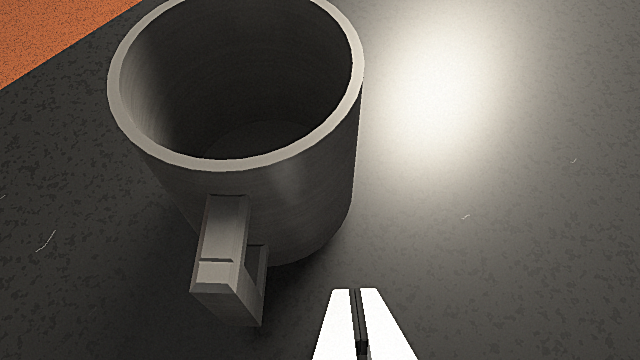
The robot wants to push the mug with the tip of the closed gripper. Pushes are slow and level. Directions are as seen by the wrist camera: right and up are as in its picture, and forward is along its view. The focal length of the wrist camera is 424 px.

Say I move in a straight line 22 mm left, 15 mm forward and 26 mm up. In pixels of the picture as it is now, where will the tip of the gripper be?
(295, 221)

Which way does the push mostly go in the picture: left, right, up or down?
up

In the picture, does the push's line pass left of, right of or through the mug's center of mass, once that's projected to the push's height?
Through it

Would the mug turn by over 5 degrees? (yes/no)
no
